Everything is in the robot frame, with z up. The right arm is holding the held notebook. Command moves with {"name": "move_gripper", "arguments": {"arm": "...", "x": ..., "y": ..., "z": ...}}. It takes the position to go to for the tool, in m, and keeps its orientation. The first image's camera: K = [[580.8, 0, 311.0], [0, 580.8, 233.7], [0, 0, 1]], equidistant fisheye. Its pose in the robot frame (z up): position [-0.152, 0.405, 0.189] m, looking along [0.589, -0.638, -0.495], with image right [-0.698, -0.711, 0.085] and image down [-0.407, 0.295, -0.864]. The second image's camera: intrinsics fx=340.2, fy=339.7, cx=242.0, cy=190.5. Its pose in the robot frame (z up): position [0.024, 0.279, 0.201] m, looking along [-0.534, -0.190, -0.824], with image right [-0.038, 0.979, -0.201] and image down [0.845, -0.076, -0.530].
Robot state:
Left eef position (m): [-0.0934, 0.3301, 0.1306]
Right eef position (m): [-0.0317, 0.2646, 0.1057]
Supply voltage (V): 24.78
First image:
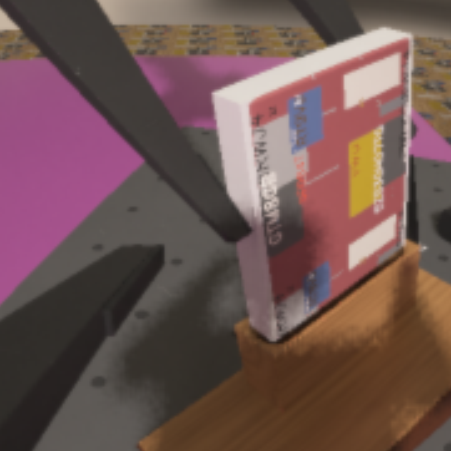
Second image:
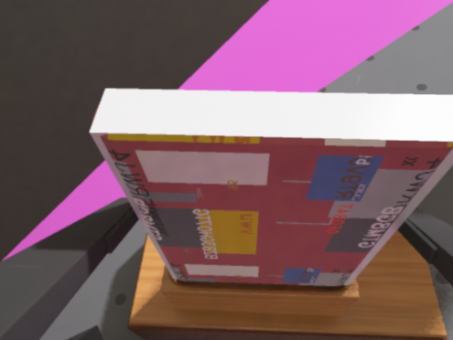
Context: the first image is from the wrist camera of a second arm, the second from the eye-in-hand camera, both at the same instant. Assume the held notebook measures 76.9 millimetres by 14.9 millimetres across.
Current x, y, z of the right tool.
[-0.0317, 0.2646, 0.1057]

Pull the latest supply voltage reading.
24.78 V

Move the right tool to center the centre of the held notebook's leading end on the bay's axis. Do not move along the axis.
{"name": "move_gripper", "arguments": {"arm": "right", "x": -0.0317, "y": 0.2646, "z": 0.1057}}
